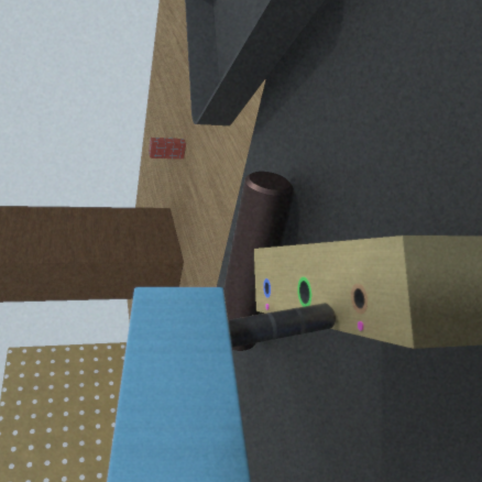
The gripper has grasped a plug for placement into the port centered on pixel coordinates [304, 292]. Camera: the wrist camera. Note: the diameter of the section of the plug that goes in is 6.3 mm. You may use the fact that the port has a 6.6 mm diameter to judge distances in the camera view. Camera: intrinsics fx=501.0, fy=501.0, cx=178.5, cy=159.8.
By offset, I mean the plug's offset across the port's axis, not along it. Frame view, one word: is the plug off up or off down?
down

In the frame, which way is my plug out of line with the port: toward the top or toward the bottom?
bottom

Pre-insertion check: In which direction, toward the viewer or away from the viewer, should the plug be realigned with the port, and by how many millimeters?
Away from the viewer, 14.6 mm

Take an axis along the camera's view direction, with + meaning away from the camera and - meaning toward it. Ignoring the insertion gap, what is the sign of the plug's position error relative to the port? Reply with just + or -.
-

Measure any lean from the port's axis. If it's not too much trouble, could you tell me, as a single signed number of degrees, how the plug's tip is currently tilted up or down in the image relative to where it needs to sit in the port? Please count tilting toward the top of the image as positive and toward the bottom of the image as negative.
+7.2°
